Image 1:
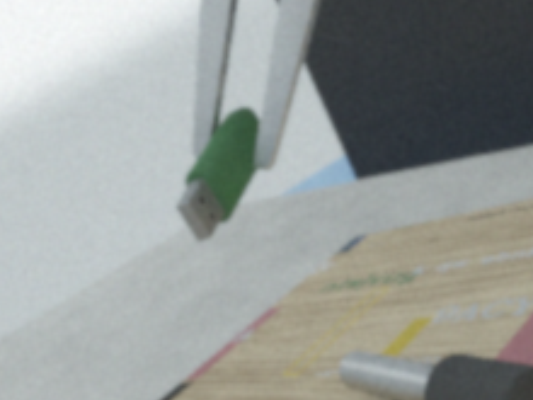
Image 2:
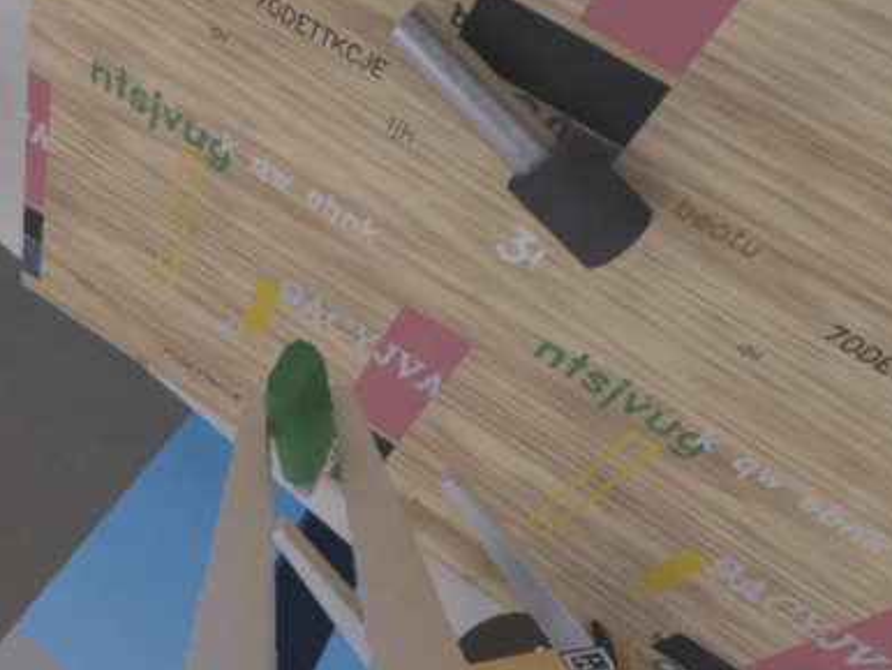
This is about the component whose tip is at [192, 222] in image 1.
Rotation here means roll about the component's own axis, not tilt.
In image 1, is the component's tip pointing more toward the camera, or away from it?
toward
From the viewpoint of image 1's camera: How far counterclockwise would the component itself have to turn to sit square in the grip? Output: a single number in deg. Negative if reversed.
-31.6
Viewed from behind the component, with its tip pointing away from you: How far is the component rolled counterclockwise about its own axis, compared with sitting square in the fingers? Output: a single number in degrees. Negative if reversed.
-31.6
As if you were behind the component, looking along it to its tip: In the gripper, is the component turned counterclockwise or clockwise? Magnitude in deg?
clockwise, 31.6 degrees
